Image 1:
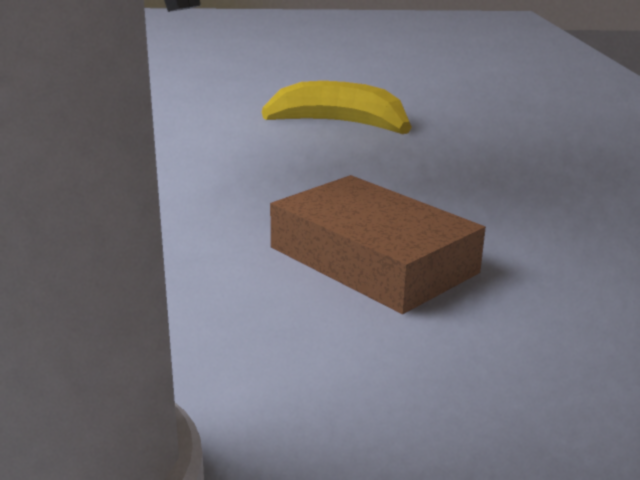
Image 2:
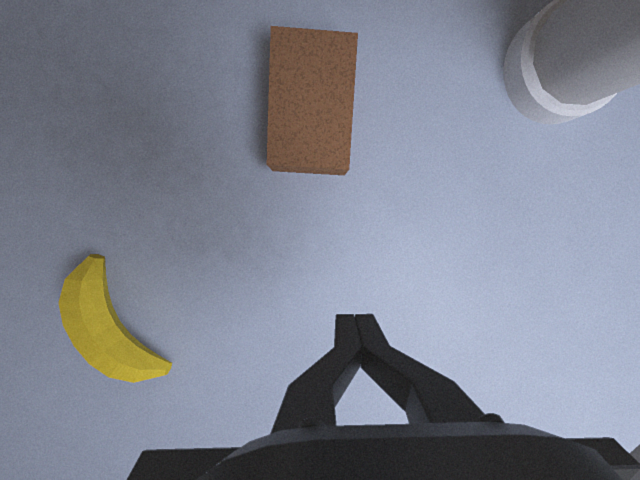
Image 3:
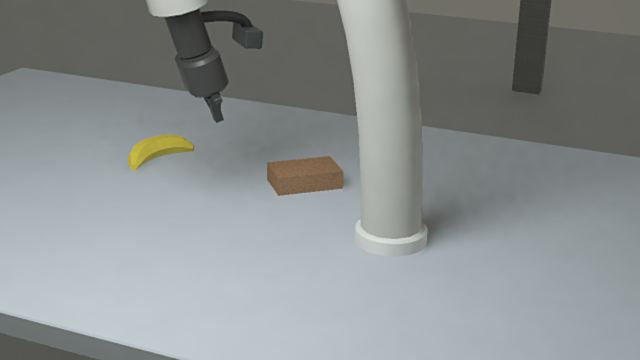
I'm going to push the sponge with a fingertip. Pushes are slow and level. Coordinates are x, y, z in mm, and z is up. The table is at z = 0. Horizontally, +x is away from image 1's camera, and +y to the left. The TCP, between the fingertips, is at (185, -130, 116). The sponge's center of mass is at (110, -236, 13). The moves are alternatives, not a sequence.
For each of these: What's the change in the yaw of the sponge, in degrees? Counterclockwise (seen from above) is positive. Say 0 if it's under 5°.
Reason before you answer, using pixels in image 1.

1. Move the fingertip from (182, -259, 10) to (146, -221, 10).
Center of mass: (373, 237)
Path: (403, 192) to (343, 215)
Looking along the push, its line passes 36 mm right of the center of mass.
Pushing on the right turns it counterclockwise.
Answer: 22

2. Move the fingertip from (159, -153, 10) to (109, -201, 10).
Center of mass: (373, 237)
Path: (226, 202) to (308, 242)
Looking along the push, its line passes 26 mm right of the center of mass.
Pushing on the right turns it counterclockwise.
Answer: 13

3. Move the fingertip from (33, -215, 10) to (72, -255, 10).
Center of mass: (373, 237)
Path: (336, 319) to (416, 278)
Looking along the push, its line passes 41 mm right of the center of mass.
Pushing on the right turns it counterclockwise.
Answer: 23
